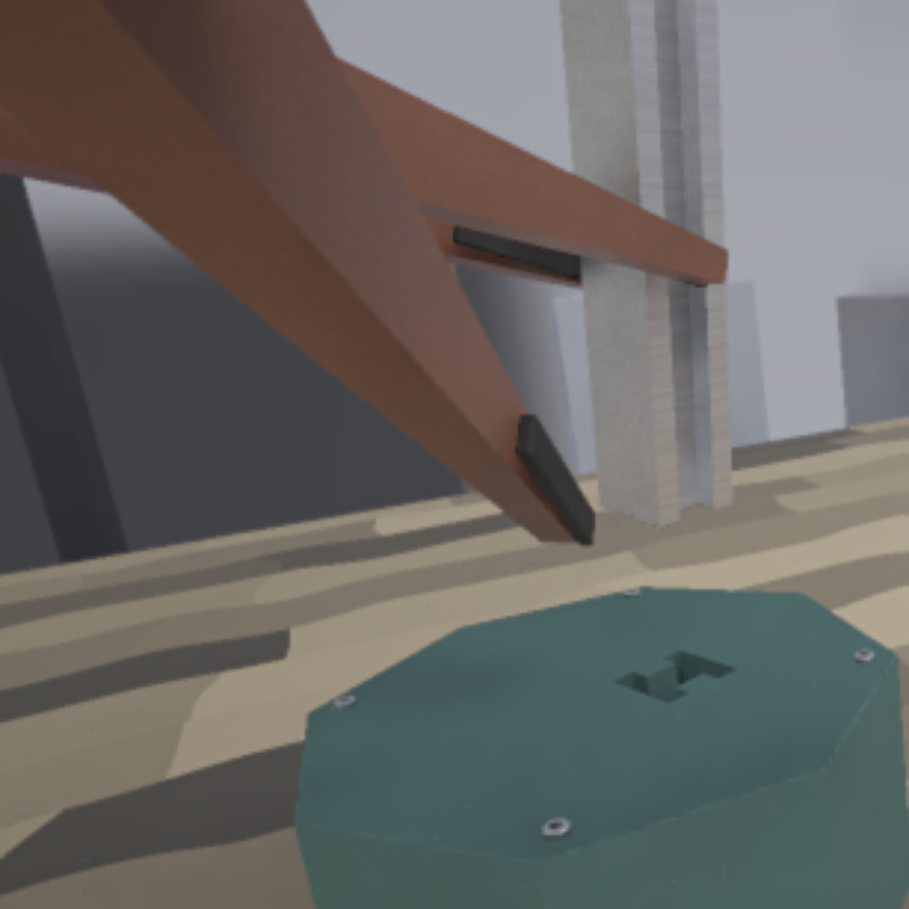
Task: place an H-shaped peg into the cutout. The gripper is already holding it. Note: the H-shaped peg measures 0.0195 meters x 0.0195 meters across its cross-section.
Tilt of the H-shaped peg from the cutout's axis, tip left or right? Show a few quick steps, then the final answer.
Tip at (666, 506)
50 mm back along its center line: (652, 259)
If it were straight, that would be at (634, 259)
The difference has a component of 17.8 px right
At about 5.23 px/mm, that's 17.8 / 5.23 = 3.4 mm
Its rear end leans asin(3.4 / 50) = 4° that way, so its tip points left
Answer: Left
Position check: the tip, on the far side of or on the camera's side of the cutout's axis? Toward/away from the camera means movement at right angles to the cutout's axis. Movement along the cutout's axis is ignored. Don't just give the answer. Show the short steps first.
Tip at (666, 506), cutout at (675, 675)
Gap along the axis ≈ 41.6 mm
Pushed straight in, it lands at (690, 688)
Its miss has a component of 15.9 px towards the camera
Scale that way ≈ 1.84 px/mm
Offset = 15.9 / 1.84 = 8.6 mm
Answer: Camera's side
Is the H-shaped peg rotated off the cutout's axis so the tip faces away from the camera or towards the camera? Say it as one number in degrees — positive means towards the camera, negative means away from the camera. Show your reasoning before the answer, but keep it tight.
If it were straight, the H-shaped peg would be seen about 76° from end-on
It's seen about 71° from end-on
Its rear end leans 76 - 71 = 5° towards the camera, so its tip points away from the camera
Answer: -5
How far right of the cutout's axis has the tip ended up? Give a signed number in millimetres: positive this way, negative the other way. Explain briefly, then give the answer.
Tip at (666, 506), cutout at (675, 675)
Gap along the axis ≈ 41.6 mm
Pushed straight in, it lands at (690, 688)
Its miss has a component of 13.2 px right
Scale that way ≈ 4.53 px/mm
Offset = 13.2 / 4.53 = 2.9 mm
Answer: 2.9
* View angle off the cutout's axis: 67 degrees
